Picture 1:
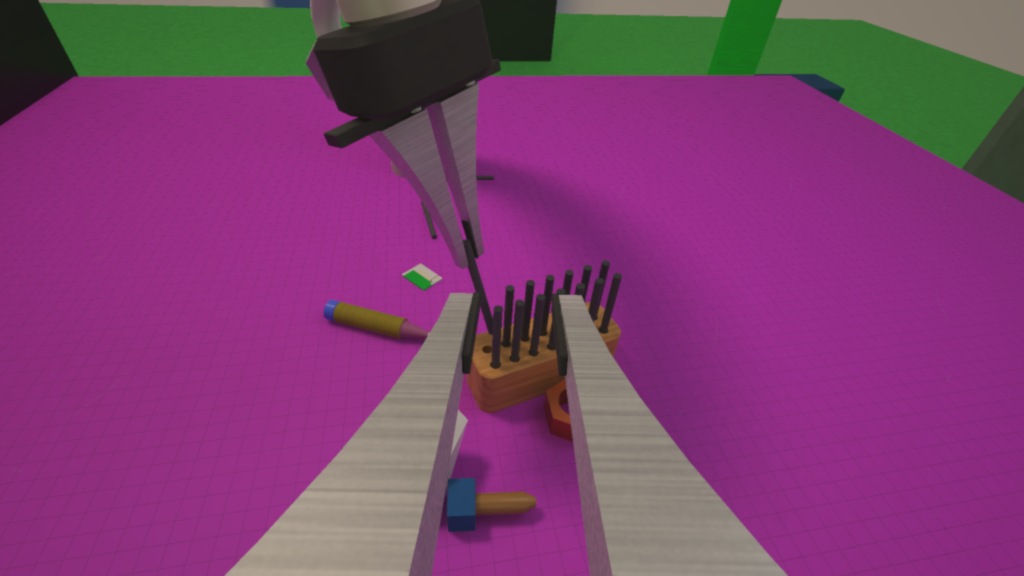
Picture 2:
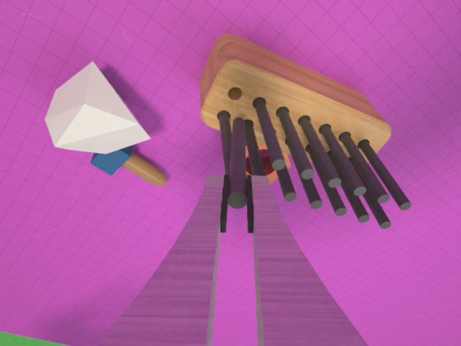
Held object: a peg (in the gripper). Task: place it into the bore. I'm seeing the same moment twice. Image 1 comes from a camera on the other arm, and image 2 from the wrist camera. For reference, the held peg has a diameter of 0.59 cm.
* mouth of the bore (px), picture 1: (487, 349)
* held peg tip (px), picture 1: (492, 331)
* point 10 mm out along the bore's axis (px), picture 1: (487, 340)
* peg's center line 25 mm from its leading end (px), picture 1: (484, 304)
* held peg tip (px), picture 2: (238, 122)
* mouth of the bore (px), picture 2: (235, 93)
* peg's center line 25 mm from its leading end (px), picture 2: (238, 141)
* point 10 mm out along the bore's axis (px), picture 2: (237, 102)
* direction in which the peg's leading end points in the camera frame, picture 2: [0.02, -0.44, 0.90]
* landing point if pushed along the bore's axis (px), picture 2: (234, 101)
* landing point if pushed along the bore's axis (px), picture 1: (491, 353)

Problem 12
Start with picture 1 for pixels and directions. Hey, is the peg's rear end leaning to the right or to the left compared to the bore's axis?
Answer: left

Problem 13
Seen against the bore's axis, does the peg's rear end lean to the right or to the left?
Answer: left

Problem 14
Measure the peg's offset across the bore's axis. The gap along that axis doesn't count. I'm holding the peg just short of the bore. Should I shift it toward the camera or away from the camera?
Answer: I should shift it away from the camera.

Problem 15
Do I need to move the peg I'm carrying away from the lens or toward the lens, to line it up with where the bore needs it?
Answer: I need to move it away from the lens.

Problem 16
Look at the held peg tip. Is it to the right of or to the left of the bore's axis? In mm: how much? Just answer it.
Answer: 3.1 mm right

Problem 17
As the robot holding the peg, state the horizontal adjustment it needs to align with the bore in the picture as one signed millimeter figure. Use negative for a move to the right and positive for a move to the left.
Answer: +3.1 mm

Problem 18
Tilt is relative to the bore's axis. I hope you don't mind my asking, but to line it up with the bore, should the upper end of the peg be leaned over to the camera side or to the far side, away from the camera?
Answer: Camera side

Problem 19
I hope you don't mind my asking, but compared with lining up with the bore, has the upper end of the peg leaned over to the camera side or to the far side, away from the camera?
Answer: Far side

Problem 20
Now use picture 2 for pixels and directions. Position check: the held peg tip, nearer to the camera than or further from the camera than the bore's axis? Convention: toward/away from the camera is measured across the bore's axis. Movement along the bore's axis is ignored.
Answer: further

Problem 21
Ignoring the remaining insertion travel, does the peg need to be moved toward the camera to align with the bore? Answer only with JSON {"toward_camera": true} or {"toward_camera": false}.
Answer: {"toward_camera": true}
